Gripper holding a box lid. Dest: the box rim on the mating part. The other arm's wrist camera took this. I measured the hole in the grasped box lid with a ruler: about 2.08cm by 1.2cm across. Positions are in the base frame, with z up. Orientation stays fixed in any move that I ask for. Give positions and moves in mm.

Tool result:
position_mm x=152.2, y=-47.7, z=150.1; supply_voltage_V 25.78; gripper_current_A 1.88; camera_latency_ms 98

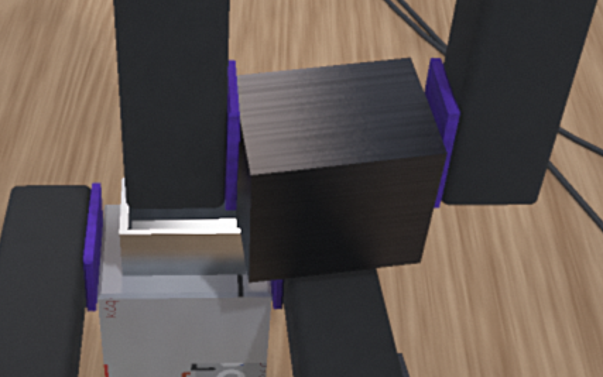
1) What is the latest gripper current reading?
1.88 A
